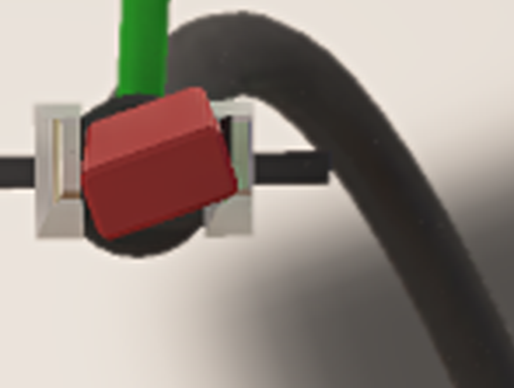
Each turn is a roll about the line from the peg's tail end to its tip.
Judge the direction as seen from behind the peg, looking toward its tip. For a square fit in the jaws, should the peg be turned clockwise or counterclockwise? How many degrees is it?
counterclockwise, 19°
